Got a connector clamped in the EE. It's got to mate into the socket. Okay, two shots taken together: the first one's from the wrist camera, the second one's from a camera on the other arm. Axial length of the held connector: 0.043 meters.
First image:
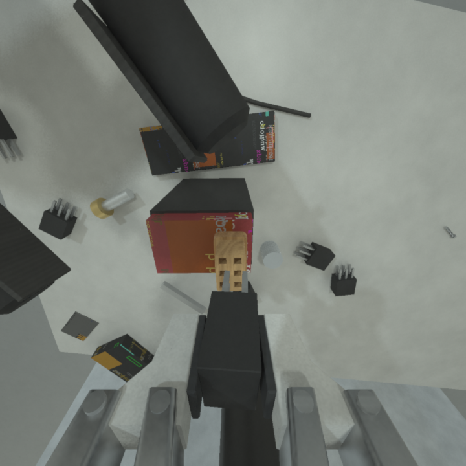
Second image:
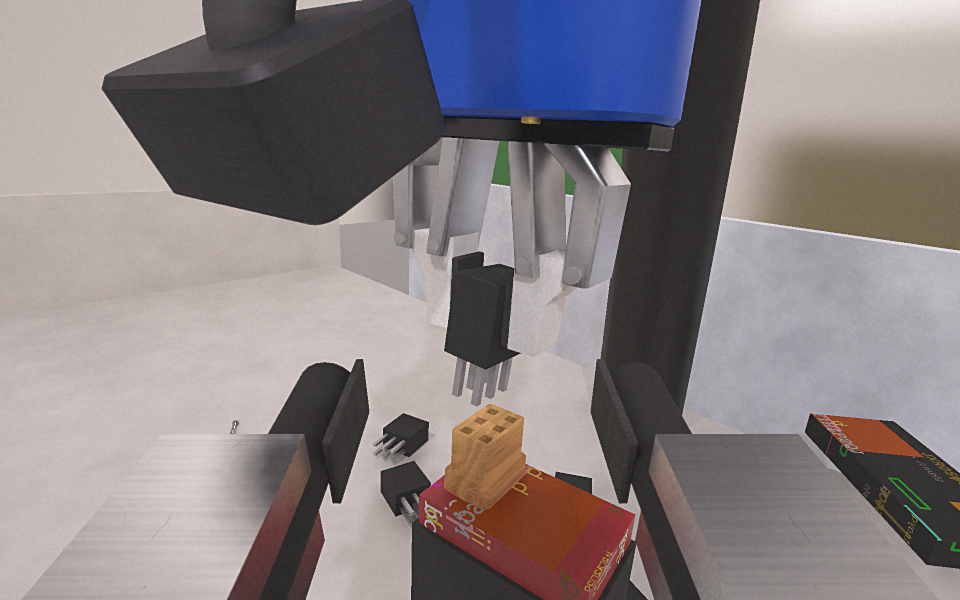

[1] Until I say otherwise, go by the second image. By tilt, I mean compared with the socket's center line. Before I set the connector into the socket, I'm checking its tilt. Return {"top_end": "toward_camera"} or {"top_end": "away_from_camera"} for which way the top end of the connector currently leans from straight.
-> {"top_end": "away_from_camera"}

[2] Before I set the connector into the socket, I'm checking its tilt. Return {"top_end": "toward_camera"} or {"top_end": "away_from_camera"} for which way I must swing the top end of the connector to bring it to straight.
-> {"top_end": "toward_camera"}

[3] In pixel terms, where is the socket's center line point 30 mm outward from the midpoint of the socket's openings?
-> (494, 346)

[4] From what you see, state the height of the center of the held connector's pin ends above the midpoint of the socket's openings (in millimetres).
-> 12.9

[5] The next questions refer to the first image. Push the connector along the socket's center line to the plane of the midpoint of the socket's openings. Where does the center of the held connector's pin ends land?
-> (235, 269)

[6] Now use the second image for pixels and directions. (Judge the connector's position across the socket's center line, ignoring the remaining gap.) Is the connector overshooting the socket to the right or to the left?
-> left

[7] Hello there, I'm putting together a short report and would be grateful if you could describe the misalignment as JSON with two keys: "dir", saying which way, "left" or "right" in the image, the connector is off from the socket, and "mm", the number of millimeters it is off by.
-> {"dir": "left", "mm": 3.9}

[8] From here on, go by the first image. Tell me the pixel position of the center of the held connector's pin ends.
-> (235, 285)

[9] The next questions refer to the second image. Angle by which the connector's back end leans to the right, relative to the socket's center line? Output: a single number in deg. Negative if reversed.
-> 5

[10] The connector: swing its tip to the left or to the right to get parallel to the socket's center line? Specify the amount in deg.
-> 5° right

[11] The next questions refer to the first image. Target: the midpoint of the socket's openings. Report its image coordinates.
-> (230, 273)

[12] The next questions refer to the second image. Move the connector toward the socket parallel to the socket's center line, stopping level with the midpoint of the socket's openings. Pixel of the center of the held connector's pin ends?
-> (478, 424)

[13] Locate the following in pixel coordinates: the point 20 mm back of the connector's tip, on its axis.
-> (488, 338)

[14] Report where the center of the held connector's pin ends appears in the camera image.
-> (480, 392)

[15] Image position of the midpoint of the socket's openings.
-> (489, 423)

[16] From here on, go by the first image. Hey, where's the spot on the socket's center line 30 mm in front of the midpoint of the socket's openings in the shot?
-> (230, 319)

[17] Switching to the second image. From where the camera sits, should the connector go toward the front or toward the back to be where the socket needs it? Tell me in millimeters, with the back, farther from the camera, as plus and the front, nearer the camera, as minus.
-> +1.2 mm

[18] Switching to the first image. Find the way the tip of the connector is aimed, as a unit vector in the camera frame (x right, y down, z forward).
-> [0.06, -0.52, 0.85]

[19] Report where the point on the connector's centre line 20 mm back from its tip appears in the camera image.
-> (233, 323)

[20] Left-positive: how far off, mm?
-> -2.7 mm

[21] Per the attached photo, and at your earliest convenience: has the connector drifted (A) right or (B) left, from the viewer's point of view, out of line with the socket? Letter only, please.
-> A
